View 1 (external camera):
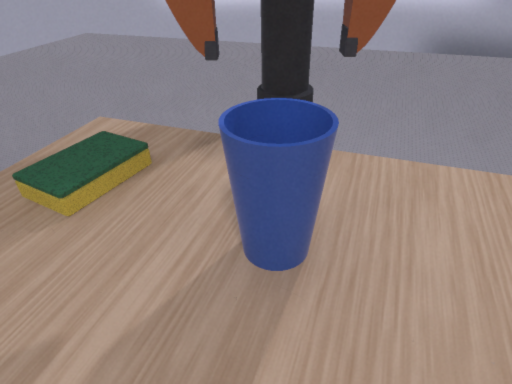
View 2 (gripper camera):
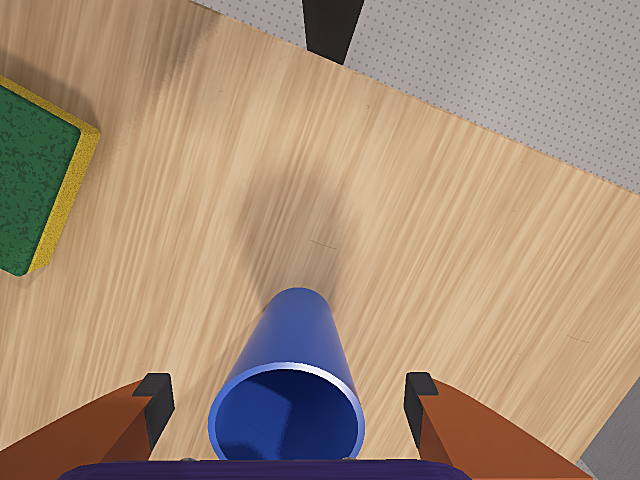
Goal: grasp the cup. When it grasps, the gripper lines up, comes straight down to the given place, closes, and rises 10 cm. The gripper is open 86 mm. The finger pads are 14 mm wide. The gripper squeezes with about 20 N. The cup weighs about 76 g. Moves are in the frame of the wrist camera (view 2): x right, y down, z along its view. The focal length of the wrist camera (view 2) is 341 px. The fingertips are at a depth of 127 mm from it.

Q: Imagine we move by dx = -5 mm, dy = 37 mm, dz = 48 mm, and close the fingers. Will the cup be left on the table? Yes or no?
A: No

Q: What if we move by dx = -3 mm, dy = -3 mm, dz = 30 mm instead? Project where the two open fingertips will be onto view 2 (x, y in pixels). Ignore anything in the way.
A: [193, 355] and [380, 355]

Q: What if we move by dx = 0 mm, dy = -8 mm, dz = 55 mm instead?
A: [217, 330] and [378, 330]

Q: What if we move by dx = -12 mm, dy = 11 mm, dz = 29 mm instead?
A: [175, 387] and [363, 387]
